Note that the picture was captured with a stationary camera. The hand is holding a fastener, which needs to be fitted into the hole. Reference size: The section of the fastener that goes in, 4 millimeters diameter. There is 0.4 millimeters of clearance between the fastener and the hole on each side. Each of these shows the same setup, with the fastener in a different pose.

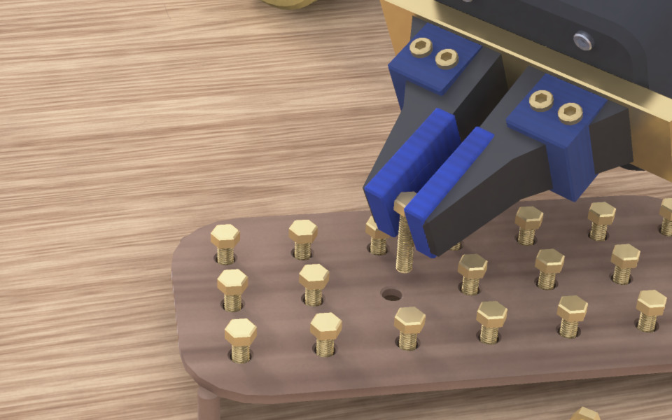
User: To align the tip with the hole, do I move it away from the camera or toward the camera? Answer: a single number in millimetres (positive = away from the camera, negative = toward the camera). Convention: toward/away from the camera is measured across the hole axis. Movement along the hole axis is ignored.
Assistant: -2.7
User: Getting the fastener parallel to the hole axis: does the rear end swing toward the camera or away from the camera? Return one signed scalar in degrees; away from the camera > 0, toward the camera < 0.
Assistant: 0
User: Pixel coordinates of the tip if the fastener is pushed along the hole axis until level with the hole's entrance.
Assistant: (402, 287)
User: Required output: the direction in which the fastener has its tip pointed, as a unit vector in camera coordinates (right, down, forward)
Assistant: [-0.04, 0.82, 0.57]

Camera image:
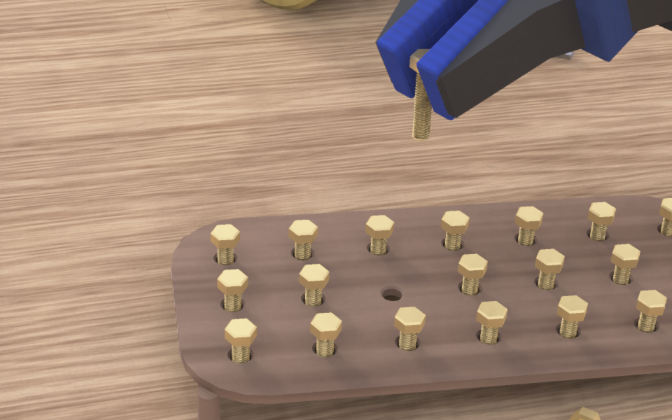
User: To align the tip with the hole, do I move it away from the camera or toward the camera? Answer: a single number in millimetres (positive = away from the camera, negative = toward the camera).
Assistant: -1.1
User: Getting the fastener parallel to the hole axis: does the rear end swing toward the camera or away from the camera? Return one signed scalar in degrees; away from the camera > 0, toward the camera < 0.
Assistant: -1
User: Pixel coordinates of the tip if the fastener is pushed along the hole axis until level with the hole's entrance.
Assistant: (406, 291)
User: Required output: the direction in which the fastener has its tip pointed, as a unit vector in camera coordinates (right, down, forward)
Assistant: [-0.03, 0.83, 0.55]
